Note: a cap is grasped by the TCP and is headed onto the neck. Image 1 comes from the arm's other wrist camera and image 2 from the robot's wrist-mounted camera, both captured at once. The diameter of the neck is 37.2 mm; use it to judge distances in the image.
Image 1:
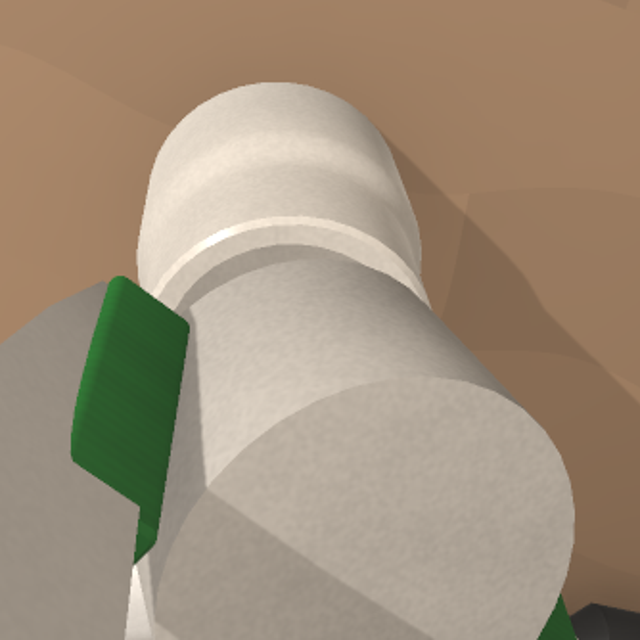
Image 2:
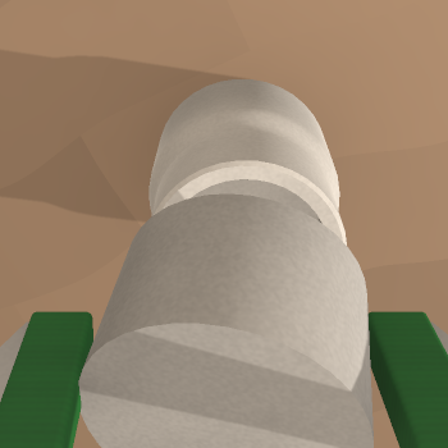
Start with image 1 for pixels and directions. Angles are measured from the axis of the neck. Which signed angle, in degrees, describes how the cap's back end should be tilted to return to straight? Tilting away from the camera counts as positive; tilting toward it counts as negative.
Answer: +3°
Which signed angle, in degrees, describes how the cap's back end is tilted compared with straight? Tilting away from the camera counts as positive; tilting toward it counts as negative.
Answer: -3°
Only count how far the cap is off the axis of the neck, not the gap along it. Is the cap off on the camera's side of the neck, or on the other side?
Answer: the other side
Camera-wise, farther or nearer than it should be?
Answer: Farther
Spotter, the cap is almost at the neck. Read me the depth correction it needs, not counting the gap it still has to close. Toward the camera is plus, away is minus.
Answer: +1.2 mm
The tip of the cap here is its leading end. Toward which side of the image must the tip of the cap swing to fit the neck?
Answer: Right
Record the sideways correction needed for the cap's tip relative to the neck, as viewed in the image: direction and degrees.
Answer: Right, 15°
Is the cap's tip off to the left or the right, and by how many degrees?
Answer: The left, 15°
